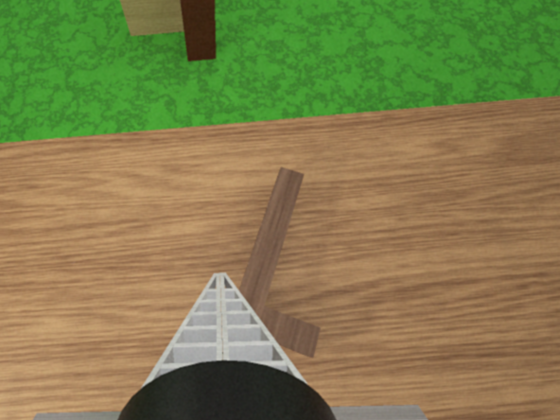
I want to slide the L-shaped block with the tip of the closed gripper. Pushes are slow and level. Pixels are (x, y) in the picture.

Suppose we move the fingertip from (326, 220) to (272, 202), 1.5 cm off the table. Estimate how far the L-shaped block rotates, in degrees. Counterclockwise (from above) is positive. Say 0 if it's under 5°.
14
